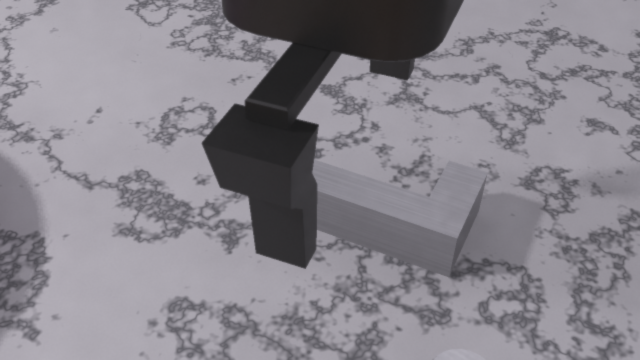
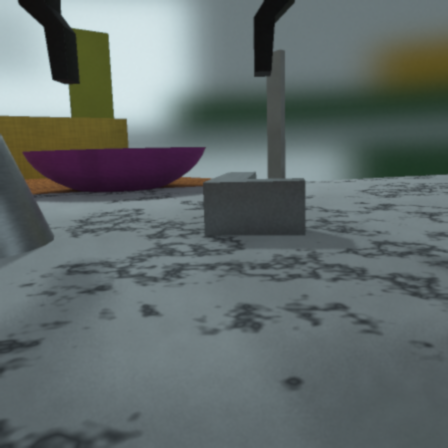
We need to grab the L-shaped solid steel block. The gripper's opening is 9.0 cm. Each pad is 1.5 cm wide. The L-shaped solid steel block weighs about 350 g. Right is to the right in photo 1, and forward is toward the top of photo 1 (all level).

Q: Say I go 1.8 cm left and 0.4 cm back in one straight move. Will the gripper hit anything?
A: No.
